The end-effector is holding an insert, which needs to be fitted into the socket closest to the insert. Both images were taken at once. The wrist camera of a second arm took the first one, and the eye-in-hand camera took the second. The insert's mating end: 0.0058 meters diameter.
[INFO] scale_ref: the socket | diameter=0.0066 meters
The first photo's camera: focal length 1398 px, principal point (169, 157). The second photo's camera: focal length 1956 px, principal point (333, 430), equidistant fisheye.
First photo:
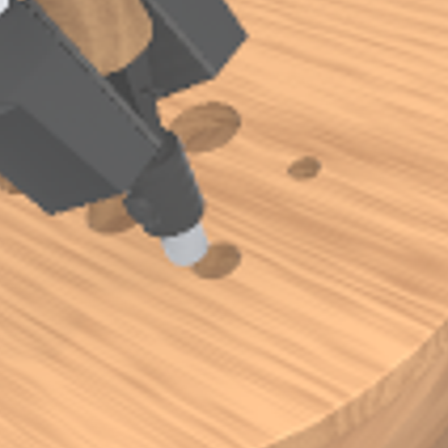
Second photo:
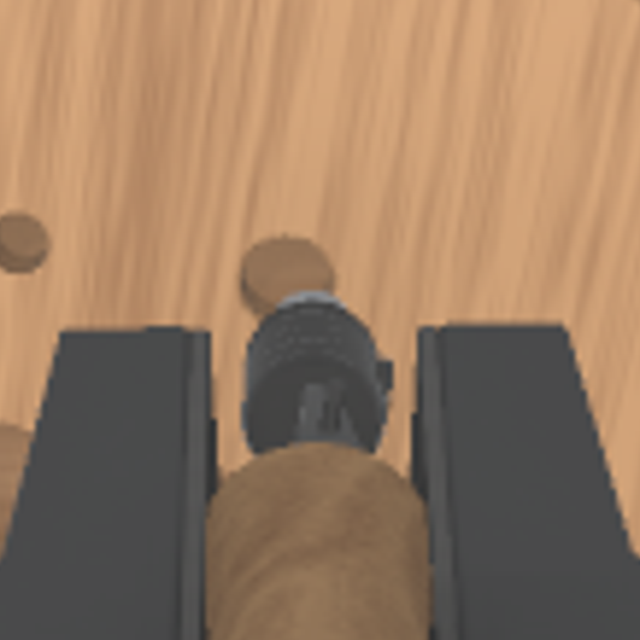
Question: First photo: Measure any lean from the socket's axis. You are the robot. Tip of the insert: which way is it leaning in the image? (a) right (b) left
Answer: a
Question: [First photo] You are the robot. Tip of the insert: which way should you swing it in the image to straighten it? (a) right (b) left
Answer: b
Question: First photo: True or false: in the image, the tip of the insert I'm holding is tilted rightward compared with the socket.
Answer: True
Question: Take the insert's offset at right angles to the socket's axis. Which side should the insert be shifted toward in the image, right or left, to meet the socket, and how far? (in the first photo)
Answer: Right, 3 mm
